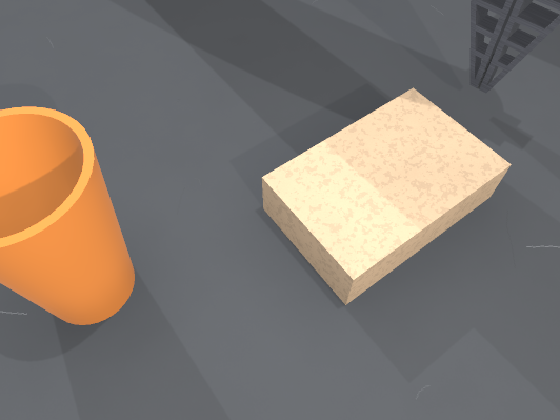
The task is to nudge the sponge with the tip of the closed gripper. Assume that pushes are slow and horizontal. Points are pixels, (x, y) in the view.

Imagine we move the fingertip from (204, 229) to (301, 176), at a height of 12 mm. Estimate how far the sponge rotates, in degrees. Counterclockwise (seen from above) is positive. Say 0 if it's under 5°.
-11

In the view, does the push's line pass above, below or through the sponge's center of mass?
Above it

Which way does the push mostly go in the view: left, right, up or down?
right
